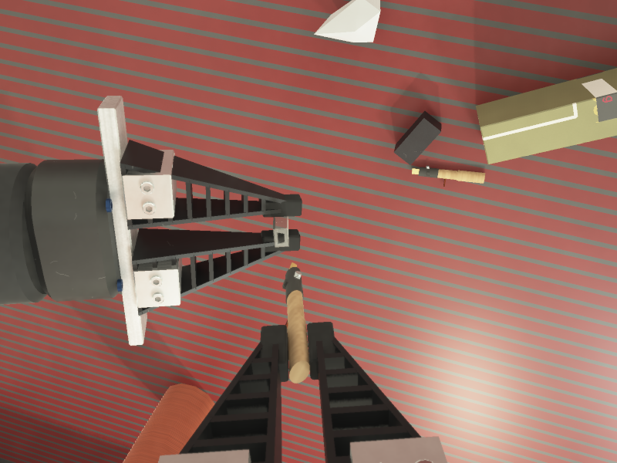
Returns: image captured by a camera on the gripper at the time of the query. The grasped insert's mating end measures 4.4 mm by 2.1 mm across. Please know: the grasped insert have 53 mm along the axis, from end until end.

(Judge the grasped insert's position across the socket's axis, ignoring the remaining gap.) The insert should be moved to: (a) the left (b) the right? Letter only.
a

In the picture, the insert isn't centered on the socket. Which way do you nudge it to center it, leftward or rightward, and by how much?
Leftward, 4 mm

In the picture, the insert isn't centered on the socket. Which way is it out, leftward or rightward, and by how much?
Rightward, 4 mm

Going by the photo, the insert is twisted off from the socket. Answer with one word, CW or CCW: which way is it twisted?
CW

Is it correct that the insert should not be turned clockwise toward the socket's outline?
Yes

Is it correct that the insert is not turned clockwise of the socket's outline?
No
